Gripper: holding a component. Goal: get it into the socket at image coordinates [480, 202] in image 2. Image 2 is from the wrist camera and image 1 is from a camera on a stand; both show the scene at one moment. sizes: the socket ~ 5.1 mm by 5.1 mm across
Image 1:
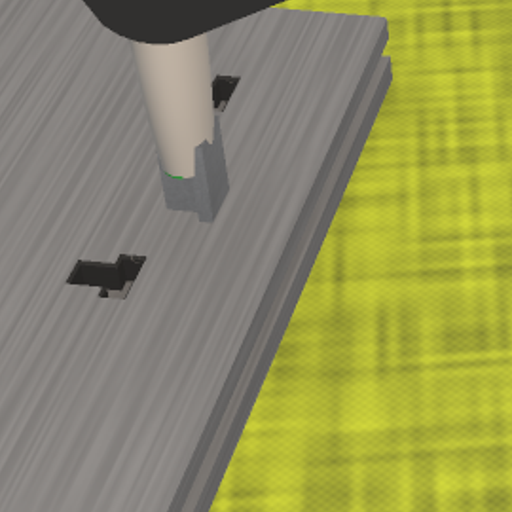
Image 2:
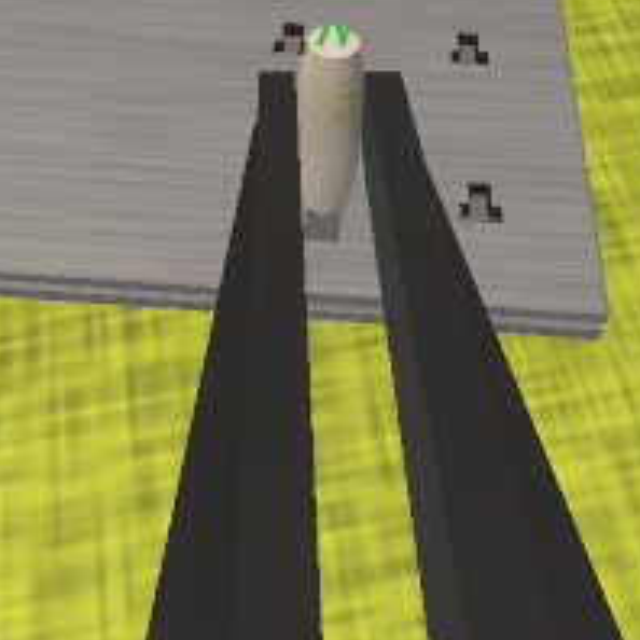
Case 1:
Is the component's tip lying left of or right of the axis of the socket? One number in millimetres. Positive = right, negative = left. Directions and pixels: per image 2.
-19.7
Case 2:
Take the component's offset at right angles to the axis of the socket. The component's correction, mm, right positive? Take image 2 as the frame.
19.7 mm
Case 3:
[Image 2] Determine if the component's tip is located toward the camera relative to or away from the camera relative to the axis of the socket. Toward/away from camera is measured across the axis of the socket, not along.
toward
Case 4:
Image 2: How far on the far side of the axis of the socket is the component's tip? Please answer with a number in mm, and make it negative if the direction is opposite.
-10.1
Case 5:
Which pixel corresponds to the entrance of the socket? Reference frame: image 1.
[203, 91]
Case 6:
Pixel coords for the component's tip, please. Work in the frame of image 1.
[196, 205]
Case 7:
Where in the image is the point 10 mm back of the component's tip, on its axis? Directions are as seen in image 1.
[180, 108]
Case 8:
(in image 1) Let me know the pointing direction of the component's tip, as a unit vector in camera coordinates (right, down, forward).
[-0.02, 0.80, 0.60]
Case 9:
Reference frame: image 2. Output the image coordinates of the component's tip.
[322, 225]
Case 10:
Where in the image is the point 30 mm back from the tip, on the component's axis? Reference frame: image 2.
[330, 93]
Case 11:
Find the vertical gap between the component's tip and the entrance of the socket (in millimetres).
3.9 mm
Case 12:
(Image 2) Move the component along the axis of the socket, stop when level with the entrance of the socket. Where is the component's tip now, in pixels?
[321, 239]
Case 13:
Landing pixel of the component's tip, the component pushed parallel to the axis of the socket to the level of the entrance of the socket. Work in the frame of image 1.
[202, 240]
